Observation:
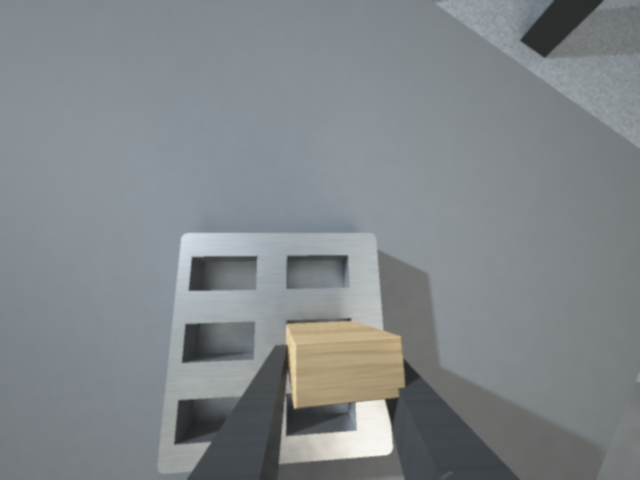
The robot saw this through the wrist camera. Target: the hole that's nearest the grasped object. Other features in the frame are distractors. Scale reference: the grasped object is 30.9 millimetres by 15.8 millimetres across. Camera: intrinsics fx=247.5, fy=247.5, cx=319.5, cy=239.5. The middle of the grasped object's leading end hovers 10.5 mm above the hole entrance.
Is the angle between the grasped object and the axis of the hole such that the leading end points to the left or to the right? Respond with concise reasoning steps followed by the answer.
Leading end at [321, 341]
30 mm back along its center line: [338, 357]
If it were straight, that would be at [330, 356]
The difference has a component of 8.1 px to the right
At about 3.04 px/mm, that's 8.1 / 3.04 = 2.7 mm
Its tail end leans asin(2.7 / 30) = 5° that way, so its leading end points to the left
Final answer: left
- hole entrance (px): [319, 337]
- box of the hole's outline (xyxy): [286, 318, 353, 358]
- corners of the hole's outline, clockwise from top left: [286, 320], [351, 318], [353, 354], [286, 358]
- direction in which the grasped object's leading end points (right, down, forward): [-0.18, 0.21, 0.96]
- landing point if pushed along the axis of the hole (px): [319, 337]
